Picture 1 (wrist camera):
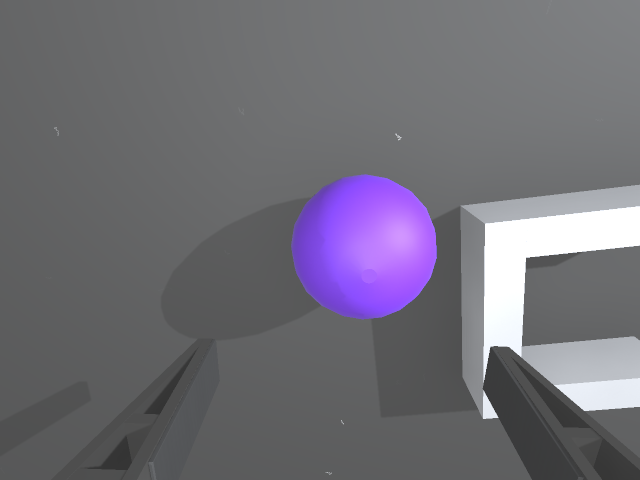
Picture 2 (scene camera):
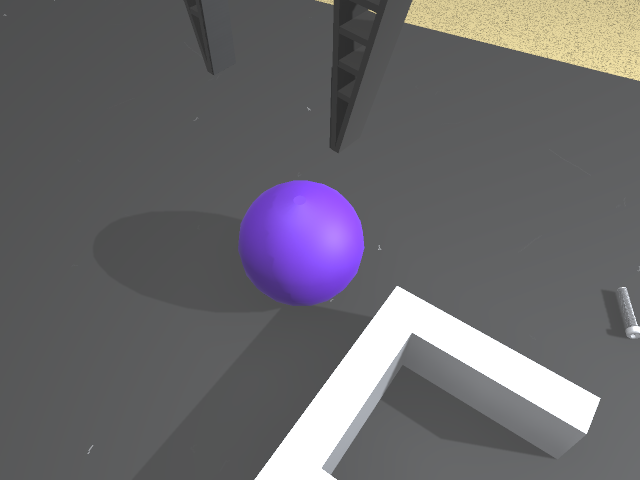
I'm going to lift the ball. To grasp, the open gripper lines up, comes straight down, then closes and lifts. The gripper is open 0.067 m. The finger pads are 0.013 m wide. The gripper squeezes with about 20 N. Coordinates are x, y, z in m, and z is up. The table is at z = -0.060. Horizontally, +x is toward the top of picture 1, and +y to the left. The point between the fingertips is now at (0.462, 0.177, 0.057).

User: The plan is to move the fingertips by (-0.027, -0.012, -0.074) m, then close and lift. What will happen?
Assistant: It slips out as the fingers close.

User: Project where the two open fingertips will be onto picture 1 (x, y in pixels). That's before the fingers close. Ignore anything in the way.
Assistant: (294, 310) and (441, 314)

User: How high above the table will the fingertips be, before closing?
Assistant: 0.044 m
